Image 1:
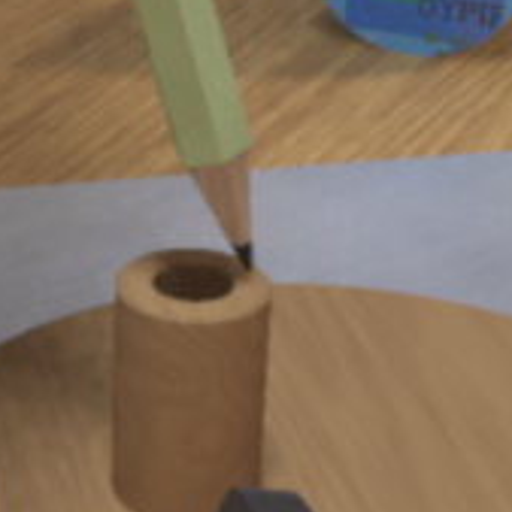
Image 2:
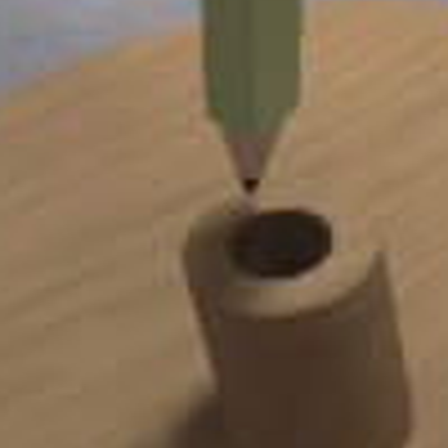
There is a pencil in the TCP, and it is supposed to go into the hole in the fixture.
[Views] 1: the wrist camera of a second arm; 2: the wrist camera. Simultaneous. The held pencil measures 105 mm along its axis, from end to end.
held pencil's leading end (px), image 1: [249, 269]
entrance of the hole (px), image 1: [193, 281]
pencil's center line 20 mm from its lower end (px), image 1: [202, 109]
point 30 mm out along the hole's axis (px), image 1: [203, 23]
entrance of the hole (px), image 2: [280, 242]
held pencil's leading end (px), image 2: [250, 190]
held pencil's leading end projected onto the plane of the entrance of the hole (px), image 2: [253, 203]
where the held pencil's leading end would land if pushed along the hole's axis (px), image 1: [248, 282]

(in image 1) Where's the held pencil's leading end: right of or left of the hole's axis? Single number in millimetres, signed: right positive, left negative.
6.0

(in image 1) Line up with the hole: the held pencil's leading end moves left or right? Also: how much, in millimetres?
6.0 mm left

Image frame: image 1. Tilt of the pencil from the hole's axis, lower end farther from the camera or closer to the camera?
farther

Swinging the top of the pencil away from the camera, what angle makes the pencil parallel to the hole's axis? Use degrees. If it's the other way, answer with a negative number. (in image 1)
4

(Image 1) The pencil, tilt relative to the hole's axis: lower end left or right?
right

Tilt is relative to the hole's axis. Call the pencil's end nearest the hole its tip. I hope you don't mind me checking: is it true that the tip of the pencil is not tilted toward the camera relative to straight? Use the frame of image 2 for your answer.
Yes

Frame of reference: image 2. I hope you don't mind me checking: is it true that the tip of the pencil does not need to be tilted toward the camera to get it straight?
No
